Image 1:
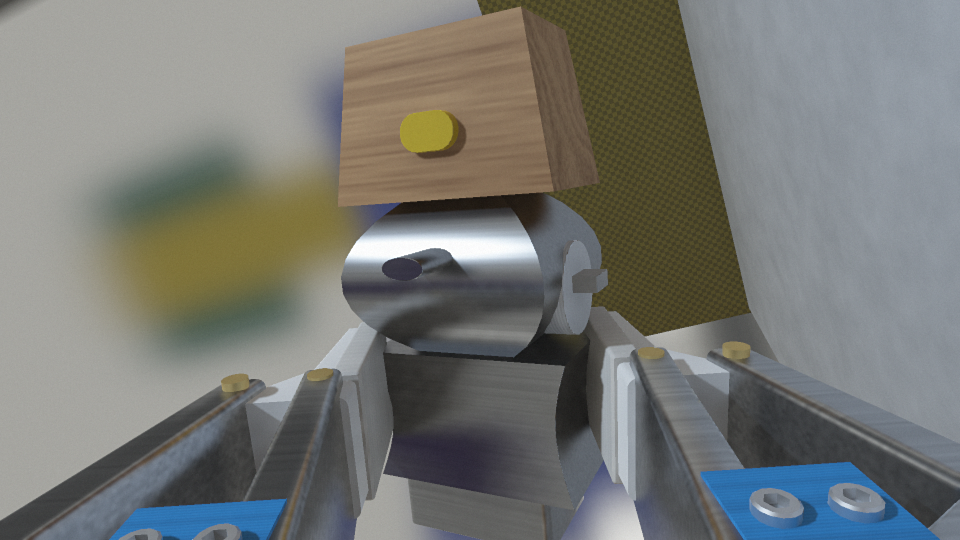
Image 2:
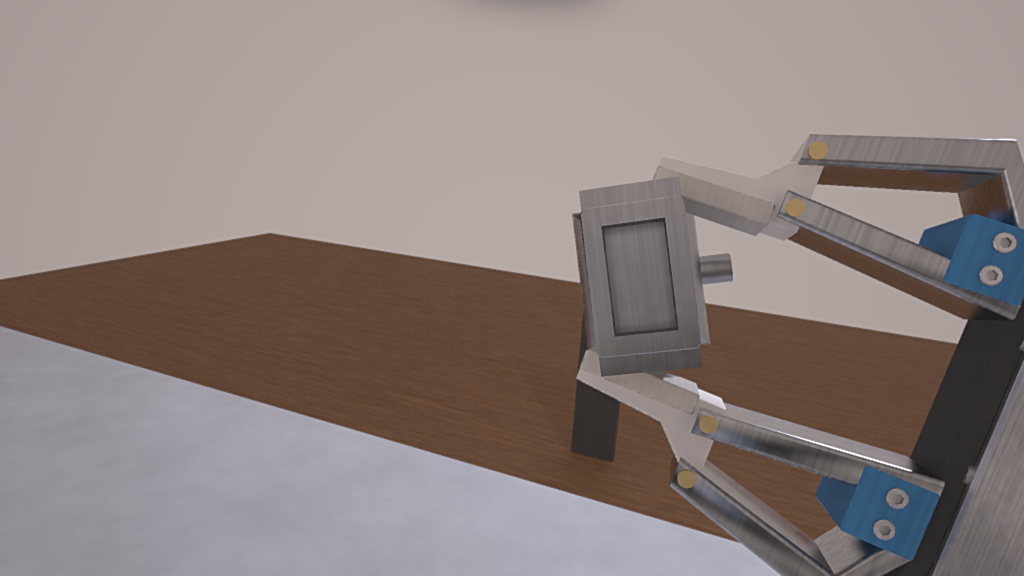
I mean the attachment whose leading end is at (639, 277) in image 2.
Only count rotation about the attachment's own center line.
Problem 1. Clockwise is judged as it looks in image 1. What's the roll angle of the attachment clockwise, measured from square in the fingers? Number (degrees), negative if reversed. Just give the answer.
28

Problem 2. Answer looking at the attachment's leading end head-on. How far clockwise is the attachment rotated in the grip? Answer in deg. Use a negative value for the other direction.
-28

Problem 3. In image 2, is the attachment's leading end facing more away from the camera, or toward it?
Toward
